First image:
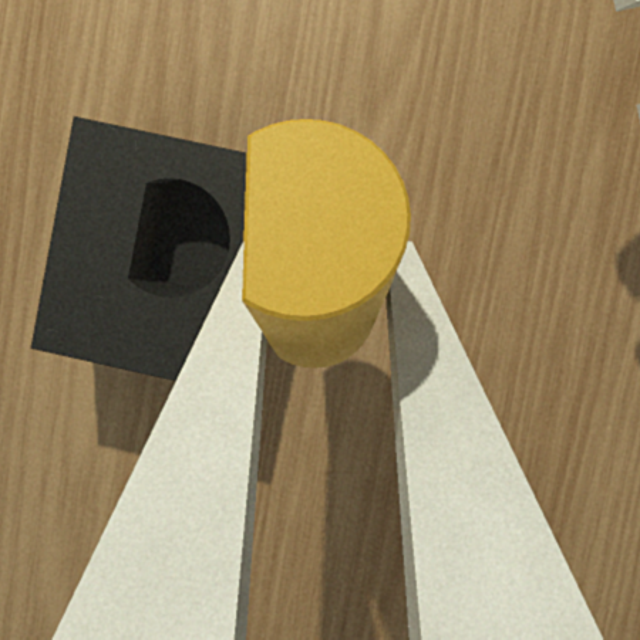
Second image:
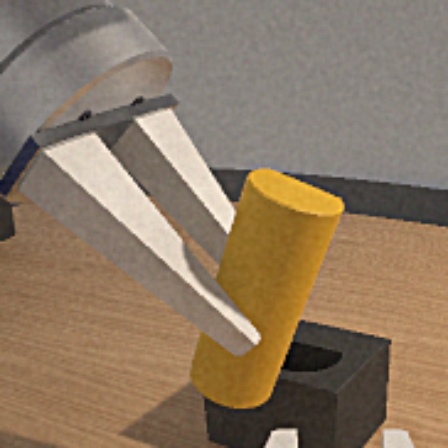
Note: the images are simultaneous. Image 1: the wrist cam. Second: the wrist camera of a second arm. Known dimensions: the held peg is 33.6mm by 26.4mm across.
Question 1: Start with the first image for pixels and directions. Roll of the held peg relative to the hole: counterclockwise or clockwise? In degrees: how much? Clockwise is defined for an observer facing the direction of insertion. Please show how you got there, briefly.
Across its leading end, its midline runs from (268, 305) to (360, 305)
Matched to the hole, that would run from (269, 295) to (359, 315)
So it's rolled about 12° counterclockwise
Final answer: Counterclockwise, 12°

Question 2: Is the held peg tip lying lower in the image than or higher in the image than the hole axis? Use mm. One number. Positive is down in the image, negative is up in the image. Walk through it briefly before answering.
Leading end at (314, 305), hole at (170, 238)
Gap along the axis ≈ 5.8 mm
Pushed straight in, it lands at (315, 301)
Its miss has a component of 62.8 px down in the image
Scale that way ≈ 3.53 px/mm
Offset = 62.8 / 3.53 = 17.8 mm
Final answer: 17.8

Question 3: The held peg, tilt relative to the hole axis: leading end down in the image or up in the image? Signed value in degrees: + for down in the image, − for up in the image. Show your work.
Leading end at (314, 305)
50 mm back along its center line: (310, 263)
If it were straight, that would be at (298, 351)
The difference has a component of 85.5 px up in the image
At about 4.89 px/mm, that's 85.5 / 4.89 = 17.5 mm
Its rear end leans asin(17.5 / 50) = 20° that way, so its leading end points down in the image
Final answer: 20

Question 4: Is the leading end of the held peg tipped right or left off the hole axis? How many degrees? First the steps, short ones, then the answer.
Leading end at (314, 305)
50 mm back along its center line: (310, 263)
If it were straight, that would be at (298, 351)
The difference has a component of 10.3 px right
At about 4.94 px/mm, that's 10.3 / 4.94 = 2.1 mm
Its rear end leans asin(2.1 / 50) = 2° that way, so its leading end points left
Final answer: Left, 2°
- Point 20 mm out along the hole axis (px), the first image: (149, 245)
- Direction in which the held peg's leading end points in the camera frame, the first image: [0.00, 0.29, 0.96]
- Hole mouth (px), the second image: (304, 354)
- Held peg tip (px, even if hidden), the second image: (230, 380)
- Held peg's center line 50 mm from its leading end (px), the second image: (266, 273)
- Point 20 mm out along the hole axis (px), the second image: (303, 312)
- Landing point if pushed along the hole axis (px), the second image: (231, 393)
